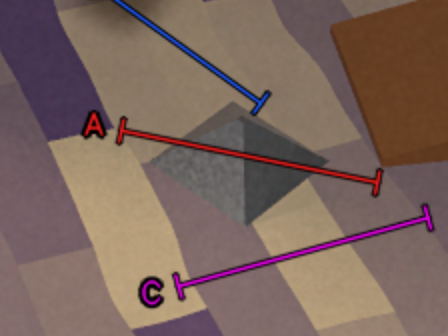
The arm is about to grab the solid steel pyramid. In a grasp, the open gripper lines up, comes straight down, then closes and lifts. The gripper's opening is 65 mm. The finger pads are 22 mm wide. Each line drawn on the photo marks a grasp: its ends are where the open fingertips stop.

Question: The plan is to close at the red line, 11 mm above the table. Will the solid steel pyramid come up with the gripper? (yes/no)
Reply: no
